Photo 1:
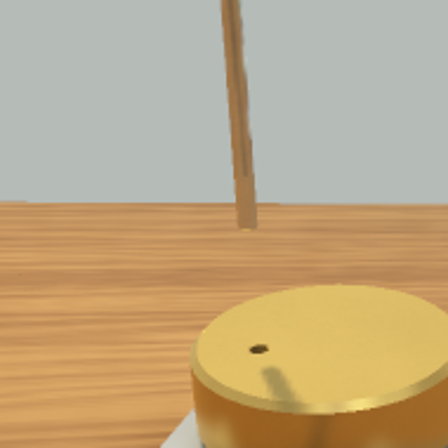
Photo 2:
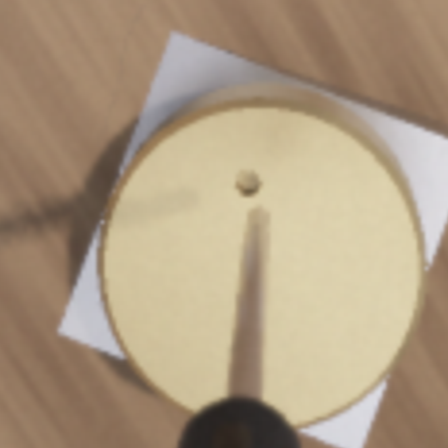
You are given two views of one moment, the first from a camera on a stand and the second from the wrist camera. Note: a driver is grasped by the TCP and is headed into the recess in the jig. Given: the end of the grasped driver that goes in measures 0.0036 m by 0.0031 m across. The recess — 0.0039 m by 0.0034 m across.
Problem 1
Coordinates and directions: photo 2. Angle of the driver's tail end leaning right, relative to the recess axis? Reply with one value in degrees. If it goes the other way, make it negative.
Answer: 1

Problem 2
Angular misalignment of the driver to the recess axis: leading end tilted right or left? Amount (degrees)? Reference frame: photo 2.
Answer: 1° left

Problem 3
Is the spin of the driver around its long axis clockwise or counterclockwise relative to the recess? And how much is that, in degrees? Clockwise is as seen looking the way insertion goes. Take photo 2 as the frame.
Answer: Unclear from this view: probably between 7° counterclockwise and 46° counterclockwise. I'd look again from closer, or from another side.

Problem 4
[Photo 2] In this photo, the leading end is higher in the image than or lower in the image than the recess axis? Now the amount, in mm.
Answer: 0.4 mm higher

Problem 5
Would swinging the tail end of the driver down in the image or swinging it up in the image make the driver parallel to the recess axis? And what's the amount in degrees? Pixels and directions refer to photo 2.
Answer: 0°

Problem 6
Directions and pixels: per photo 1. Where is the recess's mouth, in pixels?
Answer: (258, 348)

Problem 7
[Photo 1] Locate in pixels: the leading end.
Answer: (247, 227)

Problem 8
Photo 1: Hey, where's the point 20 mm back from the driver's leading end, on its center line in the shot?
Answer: (239, 117)

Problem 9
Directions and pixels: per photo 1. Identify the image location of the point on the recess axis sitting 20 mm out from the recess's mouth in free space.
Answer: (250, 246)

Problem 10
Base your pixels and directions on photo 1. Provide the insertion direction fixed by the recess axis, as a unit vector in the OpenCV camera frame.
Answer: [0.06, 0.84, 0.54]

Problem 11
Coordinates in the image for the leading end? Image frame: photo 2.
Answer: (258, 218)

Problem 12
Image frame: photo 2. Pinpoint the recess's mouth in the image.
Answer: (248, 184)

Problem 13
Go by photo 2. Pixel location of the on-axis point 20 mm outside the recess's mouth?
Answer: (240, 216)

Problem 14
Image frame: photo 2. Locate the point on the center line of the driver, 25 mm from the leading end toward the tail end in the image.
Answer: (254, 270)

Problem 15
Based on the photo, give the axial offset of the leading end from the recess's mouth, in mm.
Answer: 22.4

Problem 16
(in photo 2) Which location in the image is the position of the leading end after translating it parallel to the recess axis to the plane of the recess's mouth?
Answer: (264, 181)

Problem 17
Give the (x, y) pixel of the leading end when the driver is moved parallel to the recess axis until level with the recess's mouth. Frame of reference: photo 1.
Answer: (257, 342)
